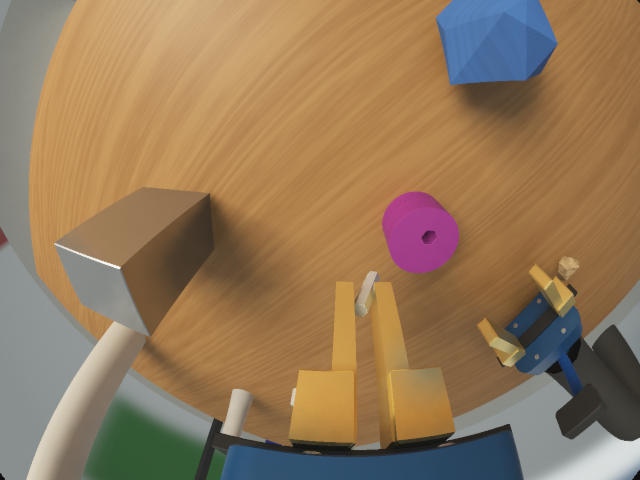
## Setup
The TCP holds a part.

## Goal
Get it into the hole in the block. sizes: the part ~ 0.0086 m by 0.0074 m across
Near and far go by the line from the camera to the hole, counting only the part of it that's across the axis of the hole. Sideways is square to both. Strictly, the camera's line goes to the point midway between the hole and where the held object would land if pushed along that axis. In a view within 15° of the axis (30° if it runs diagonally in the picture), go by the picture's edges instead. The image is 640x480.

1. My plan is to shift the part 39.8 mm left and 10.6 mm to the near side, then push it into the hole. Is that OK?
Not yet. That move goes the wrong way. Swing the part's rear end 11 deg right and 16 deg to the far side, pivoting on its leading end. Move the part 39.8 mm right and 10.6 mm to the near side. Then push it straight in.

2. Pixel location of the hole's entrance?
(429, 237)

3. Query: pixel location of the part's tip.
(373, 276)

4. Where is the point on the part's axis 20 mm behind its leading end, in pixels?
(366, 292)

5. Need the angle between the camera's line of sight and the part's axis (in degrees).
28 deg

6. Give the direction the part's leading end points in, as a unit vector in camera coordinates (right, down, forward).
[0.37, -0.29, 0.88]

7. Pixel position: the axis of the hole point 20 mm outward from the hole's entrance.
(440, 256)

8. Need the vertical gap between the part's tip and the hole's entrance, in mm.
2.4 mm

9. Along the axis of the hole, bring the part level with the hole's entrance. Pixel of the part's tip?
(372, 274)

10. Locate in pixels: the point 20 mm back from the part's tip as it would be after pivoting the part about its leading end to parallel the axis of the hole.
(376, 298)
